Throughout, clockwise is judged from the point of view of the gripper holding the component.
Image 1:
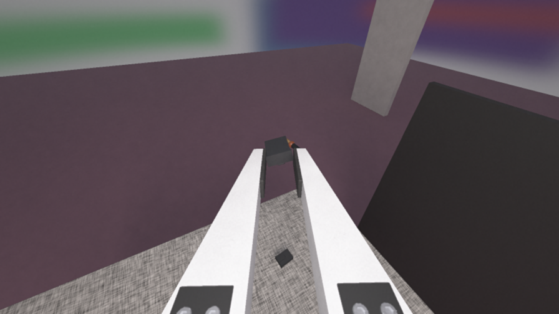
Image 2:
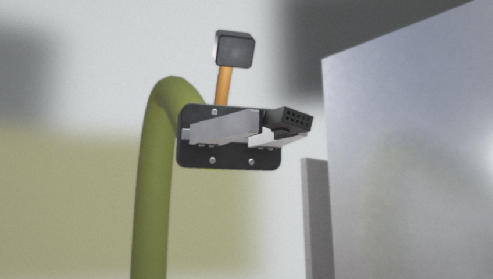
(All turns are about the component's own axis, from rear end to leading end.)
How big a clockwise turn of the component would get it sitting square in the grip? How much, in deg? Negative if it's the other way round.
13
